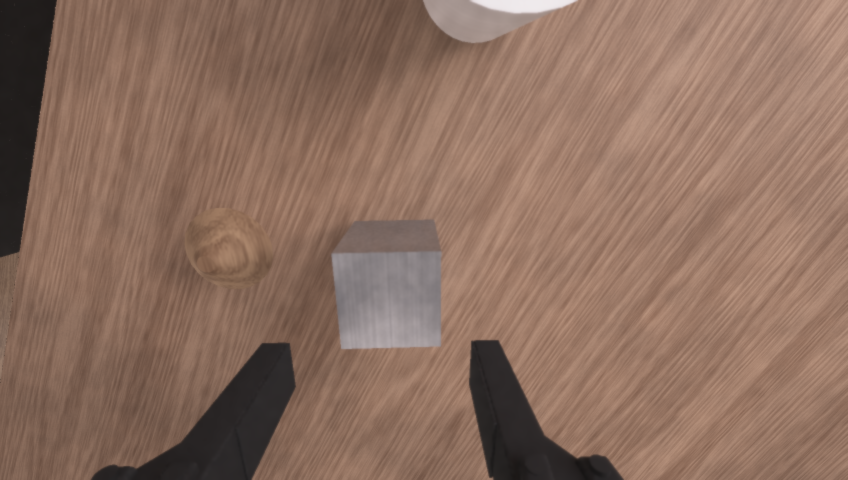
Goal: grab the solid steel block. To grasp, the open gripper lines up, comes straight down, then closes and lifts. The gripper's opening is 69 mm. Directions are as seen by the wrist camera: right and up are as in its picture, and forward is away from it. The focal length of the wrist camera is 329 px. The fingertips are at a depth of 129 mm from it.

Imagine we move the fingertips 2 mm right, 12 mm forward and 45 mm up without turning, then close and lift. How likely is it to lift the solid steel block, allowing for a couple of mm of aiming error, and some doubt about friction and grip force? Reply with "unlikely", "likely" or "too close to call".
likely

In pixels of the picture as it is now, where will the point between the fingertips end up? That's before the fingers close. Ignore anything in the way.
(390, 248)

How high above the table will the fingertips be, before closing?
30 mm
